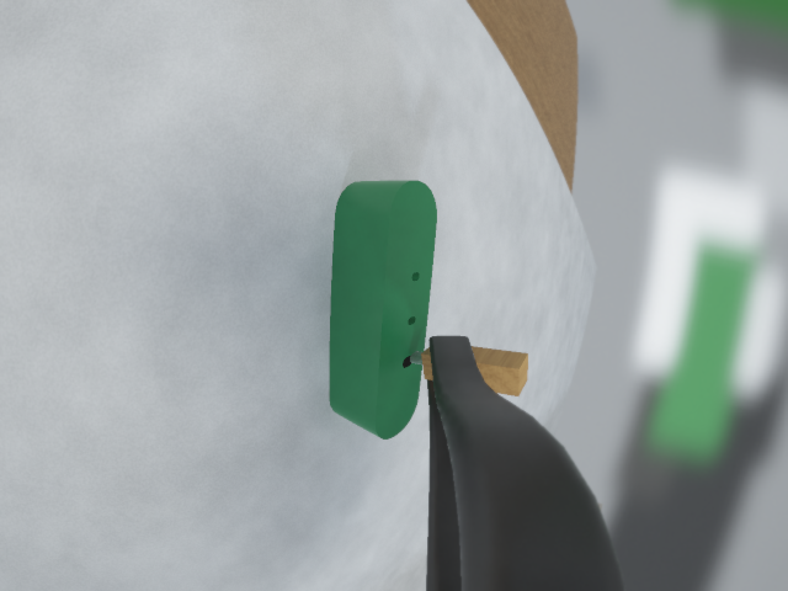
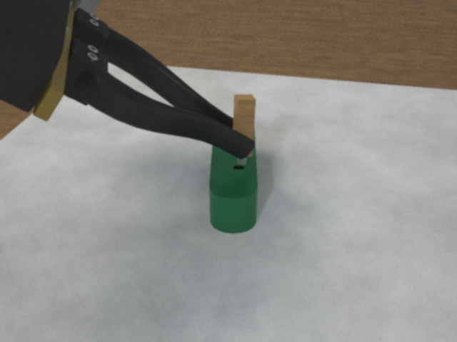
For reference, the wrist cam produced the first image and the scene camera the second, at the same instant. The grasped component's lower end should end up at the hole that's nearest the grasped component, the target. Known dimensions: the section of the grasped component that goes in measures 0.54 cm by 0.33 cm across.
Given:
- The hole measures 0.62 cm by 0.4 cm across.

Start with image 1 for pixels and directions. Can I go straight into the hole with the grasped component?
Not yet. Tilt the grasped component's tail end 7.7° down in the image, pivoting on its tip. Turn it 11.3° clockwise, as seen from its tail end. Move the grasped component 2.3 mm down in the image and 0.7 mm closer to the camera. Then slide it straight in.
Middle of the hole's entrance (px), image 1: [407, 361]
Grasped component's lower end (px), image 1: [414, 356]
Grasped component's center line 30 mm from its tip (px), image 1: [494, 370]
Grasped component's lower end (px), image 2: [241, 164]
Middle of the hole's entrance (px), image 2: [238, 167]
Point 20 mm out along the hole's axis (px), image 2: [239, 136]
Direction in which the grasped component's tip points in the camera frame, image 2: [-0.03, 0.91, 0.42]
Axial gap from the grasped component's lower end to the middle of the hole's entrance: 1.2 mm
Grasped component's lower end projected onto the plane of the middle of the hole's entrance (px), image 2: [241, 165]
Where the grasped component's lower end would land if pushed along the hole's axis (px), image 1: [411, 355]

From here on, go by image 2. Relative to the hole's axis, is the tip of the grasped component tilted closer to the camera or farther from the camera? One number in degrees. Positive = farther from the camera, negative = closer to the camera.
-7.7

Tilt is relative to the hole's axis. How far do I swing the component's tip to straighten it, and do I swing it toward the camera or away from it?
7.7°, away from the camera

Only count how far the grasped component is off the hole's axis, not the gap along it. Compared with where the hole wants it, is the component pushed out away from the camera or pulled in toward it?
Pushed out

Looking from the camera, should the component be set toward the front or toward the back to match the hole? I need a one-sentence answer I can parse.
It should be set toward the front.
